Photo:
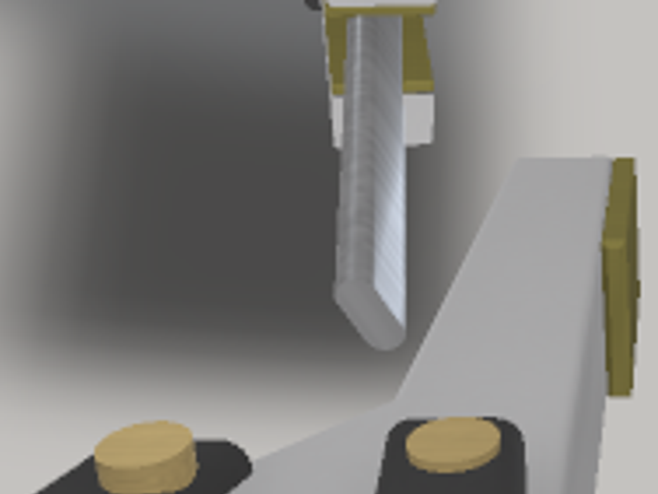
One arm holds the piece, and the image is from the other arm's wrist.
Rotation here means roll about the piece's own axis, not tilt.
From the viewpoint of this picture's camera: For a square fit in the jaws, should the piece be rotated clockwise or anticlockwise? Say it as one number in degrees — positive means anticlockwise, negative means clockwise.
-27
